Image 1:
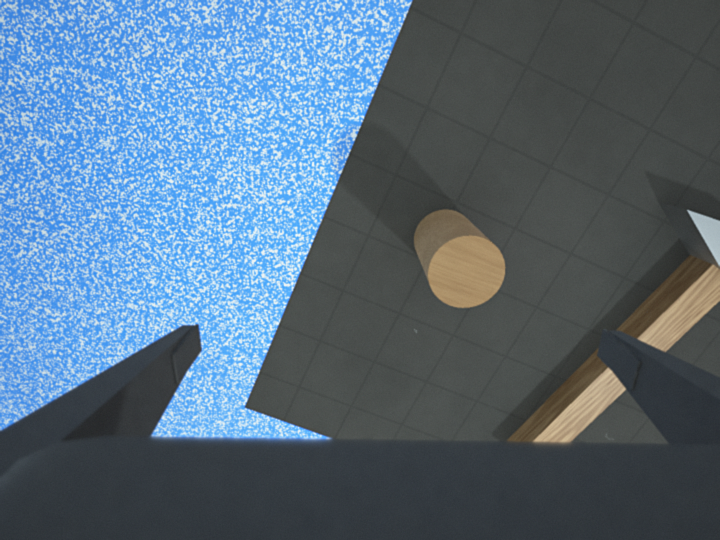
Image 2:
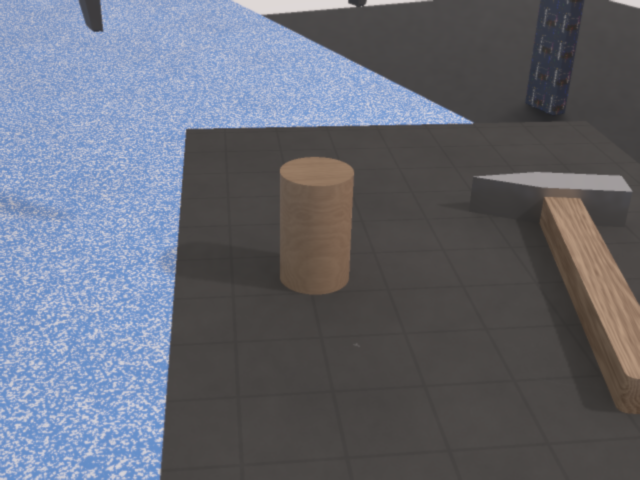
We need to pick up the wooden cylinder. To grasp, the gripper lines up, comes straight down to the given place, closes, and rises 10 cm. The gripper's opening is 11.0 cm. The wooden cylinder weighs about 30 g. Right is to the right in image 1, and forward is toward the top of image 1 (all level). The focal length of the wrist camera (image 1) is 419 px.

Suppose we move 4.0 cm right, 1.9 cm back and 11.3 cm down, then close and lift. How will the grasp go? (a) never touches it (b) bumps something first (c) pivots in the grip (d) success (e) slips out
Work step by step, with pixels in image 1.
Open fingertips: (353, 266) and (556, 269)
Their height above the table: 1.4 cm
Way in: clear.
The fingers overlap it by 4.2 cm from their tips.
Width at the pads: 3.0 cm
Once gripped, the pads press on it about 15° from head-on.
Weight: about 30 g
Center of mass: (453, 253), 1.3 cm horizontally from the middle of where it's gripped
The pads can hold that.
Answer: d

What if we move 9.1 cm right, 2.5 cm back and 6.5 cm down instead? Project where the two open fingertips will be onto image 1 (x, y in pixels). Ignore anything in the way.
(468, 315) and (718, 319)

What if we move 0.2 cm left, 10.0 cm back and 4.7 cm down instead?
(260, 479) and (498, 483)

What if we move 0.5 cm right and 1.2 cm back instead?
(223, 374) and (608, 380)

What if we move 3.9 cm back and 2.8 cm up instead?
(178, 533) and (629, 539)

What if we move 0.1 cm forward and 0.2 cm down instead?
(202, 329) and (597, 334)

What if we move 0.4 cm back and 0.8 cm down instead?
(212, 336) and (582, 341)
